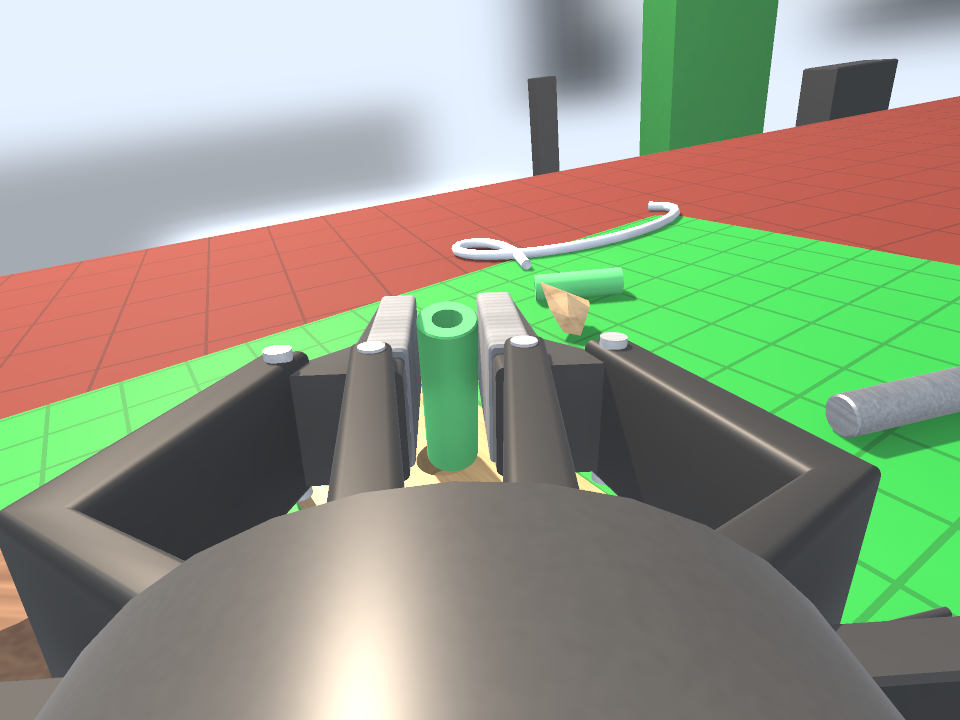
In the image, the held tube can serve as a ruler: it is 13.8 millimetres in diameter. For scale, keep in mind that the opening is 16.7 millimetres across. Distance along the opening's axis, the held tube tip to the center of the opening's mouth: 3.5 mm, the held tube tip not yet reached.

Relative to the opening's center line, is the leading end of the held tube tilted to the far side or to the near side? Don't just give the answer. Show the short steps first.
If it were straight, the held tube would be seen about 54° from end-on
It's seen about 40° from end-on
Its rear end leans 54 - 40 = 14° to the near side, so its leading end points to the far side
Answer: far side
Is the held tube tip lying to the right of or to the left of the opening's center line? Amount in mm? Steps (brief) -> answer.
Leading end at (452, 451), opening at (445, 456)
Gap along the axis ≈ 3.5 mm
Pushed straight in, it lands at (454, 461)
Its miss has a component of 7.4 px right
Scale that way ≈ 3.6 px/mm
Offset = 7.4 / 3.6 = 2.1 mm
Answer: right, 2.1 mm
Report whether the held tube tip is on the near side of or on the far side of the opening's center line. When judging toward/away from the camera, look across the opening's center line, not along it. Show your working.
Leading end at (452, 451), opening at (445, 456)
Gap along the axis ≈ 3.5 mm
Pushed straight in, it lands at (454, 461)
Its miss has a component of 6.6 px to the near side
Scale that way ≈ 2.17 px/mm
Offset = 6.6 / 2.17 = 3.0 mm
Answer: near side
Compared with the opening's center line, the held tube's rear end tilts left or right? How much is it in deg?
right, 4°
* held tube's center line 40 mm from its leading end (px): (448, 337)
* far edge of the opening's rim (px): (443, 439)
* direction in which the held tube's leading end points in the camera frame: [0.00, 0.75, 0.66]
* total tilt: 15°
